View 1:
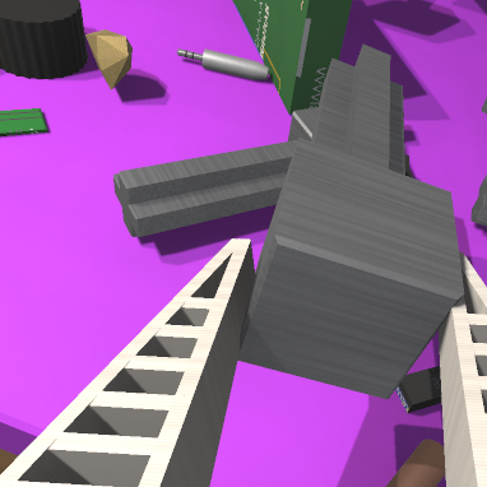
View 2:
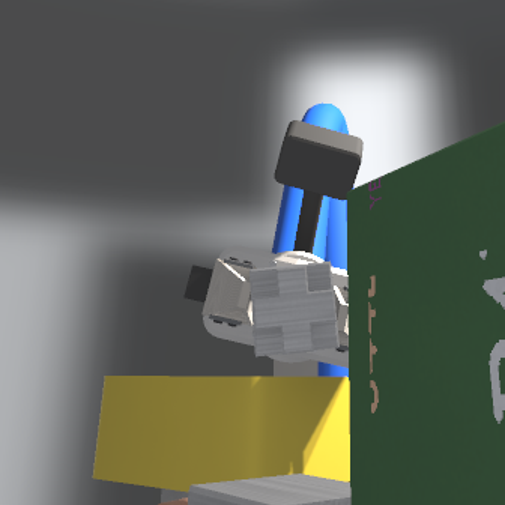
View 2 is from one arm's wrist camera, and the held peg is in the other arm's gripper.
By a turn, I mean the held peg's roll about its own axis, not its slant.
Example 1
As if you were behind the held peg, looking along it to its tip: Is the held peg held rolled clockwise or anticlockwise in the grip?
clockwise

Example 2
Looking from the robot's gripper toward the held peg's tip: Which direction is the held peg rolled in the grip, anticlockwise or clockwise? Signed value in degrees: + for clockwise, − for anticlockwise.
18
